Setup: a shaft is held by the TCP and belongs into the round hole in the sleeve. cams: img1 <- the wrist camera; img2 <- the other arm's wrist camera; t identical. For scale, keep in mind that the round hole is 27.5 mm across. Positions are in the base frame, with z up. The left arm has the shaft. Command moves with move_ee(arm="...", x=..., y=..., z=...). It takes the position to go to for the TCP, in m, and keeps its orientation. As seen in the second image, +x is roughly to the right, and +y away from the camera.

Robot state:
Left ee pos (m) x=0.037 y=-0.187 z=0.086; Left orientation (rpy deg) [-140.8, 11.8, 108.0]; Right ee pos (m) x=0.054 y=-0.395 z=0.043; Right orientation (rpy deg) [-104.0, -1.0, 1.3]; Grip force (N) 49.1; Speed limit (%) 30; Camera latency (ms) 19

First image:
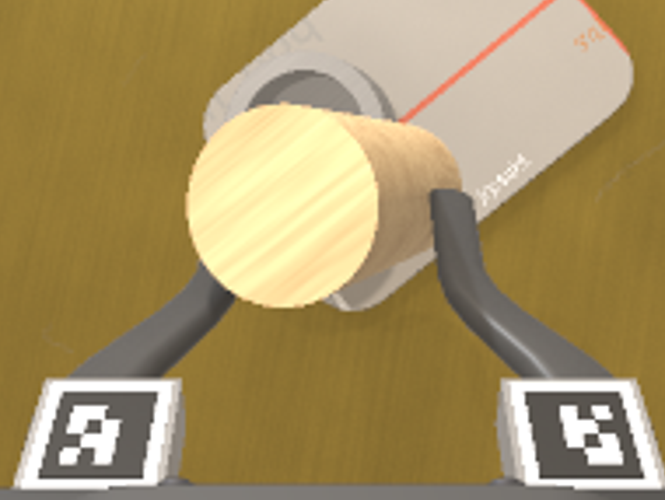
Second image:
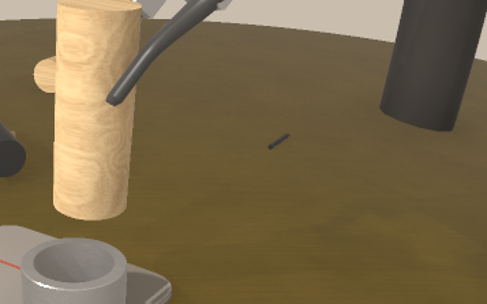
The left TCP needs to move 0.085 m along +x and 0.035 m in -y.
move_ee(arm="left", x=0.122, y=-0.222, z=0.086)

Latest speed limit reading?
30%

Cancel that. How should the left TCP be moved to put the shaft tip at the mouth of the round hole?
move_ee(arm="left", x=0.033, y=-0.212, z=0.075)
